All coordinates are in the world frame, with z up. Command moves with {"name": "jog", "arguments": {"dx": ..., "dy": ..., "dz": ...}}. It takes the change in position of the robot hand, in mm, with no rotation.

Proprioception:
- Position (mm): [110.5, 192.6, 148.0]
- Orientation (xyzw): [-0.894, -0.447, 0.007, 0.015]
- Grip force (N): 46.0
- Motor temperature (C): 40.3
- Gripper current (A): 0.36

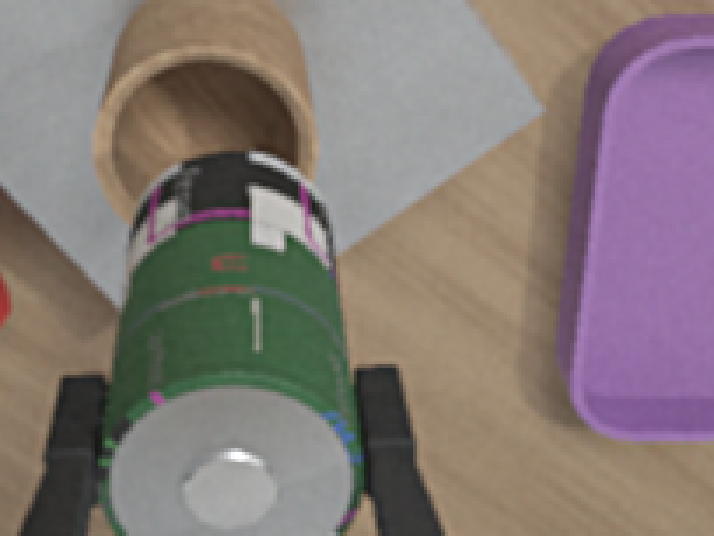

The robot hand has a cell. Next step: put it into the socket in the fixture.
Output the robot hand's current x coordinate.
110.5
